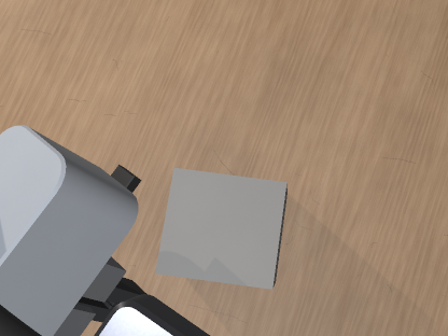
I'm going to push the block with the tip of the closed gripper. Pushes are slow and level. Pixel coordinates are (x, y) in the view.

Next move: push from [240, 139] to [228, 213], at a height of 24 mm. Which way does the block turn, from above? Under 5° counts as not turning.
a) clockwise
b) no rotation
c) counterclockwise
b
